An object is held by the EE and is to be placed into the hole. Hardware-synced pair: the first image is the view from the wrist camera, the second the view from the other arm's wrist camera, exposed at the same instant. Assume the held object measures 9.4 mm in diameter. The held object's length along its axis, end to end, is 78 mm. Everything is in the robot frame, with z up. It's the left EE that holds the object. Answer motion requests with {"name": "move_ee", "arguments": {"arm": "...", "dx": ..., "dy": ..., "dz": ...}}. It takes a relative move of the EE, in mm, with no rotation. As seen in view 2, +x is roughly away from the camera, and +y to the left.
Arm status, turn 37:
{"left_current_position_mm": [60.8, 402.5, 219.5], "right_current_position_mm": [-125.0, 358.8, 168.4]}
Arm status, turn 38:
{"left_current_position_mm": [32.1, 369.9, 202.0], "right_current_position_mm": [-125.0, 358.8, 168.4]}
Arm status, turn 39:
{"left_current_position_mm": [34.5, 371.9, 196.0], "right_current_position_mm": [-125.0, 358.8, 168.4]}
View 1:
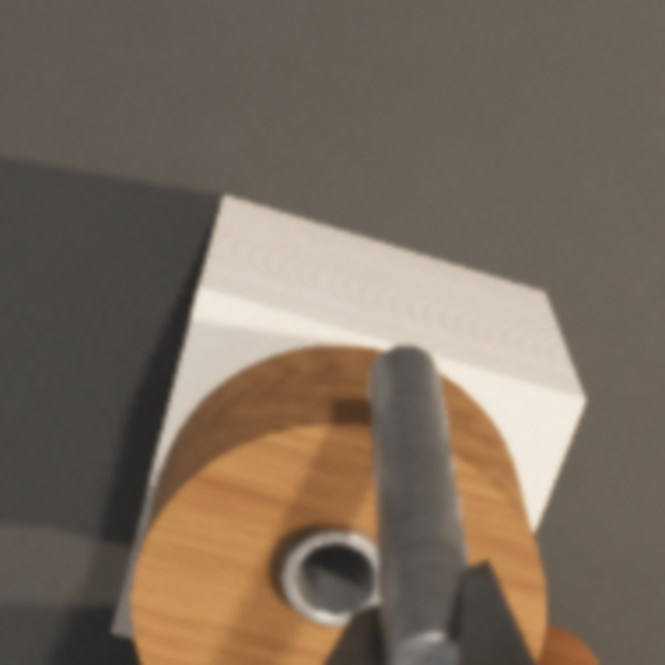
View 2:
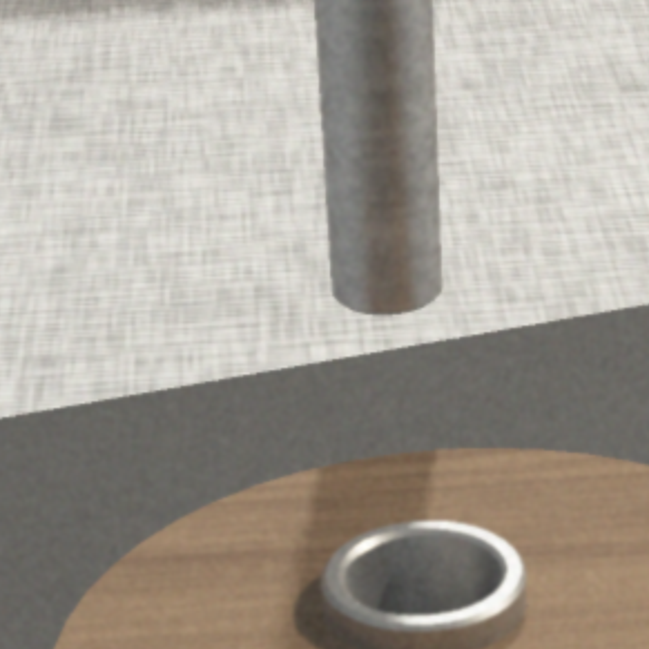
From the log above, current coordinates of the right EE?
[-125.0, 358.8, 168.4]
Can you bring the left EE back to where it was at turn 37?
{"name": "move_ee", "arguments": {"arm": "left", "dx": 26.3, "dy": 30.6, "dz": 23.5}}
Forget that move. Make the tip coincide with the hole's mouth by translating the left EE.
{"name": "move_ee", "arguments": {"arm": "left", "dx": -34.9, "dy": -4.5, "dz": -6.2}}
